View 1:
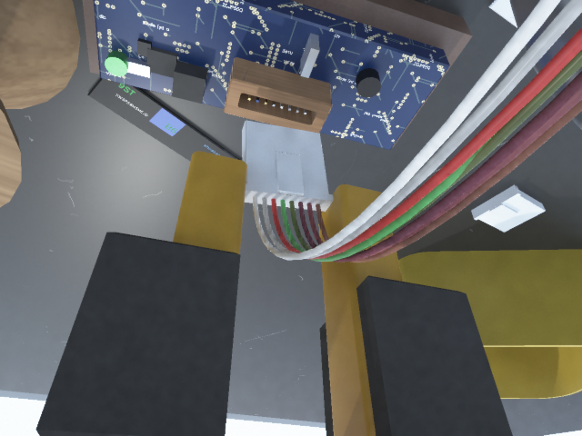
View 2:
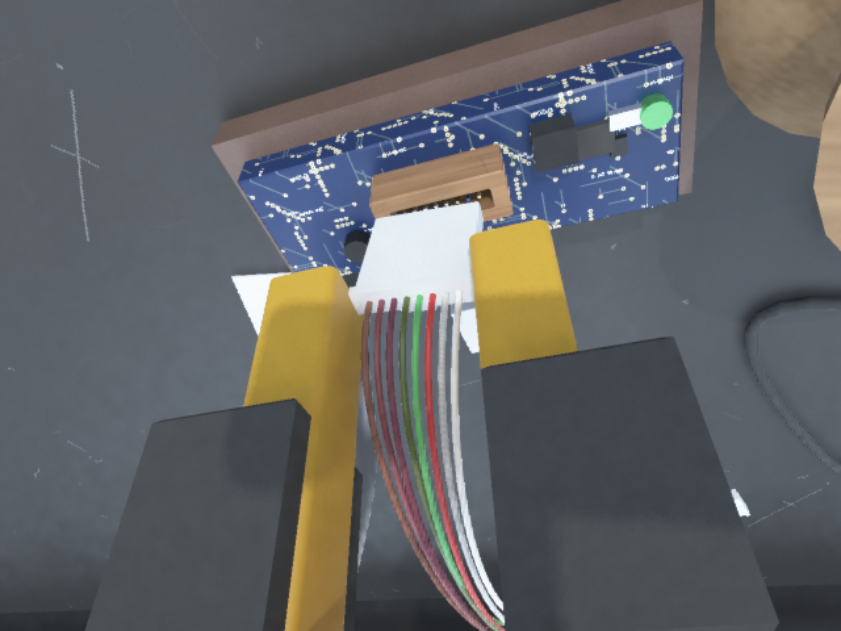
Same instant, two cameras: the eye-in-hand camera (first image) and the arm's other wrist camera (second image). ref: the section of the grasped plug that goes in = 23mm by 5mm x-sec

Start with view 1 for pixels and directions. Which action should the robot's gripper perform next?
Tilt the grasped plug's rear end 5° left and 5° toward the camera, pivoting on its leading end. Shift the grasped plug 1.4 mm left and 3.4 mm toward the camera. Then push it straight in.
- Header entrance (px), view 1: (277, 109)
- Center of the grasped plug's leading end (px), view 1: (281, 132)
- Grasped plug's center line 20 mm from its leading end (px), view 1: (285, 187)
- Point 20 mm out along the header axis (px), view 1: (275, 157)
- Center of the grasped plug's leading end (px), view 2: (428, 219)
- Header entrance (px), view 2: (441, 210)
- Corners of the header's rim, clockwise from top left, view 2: (388, 213), (490, 188), (495, 207), (396, 230)
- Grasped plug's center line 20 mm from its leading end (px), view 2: (416, 280)
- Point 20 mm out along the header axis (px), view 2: (443, 271)
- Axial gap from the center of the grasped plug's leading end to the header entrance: 6.0 mm
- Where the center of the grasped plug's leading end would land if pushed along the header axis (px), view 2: (428, 202)
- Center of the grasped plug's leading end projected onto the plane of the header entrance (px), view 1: (281, 118)
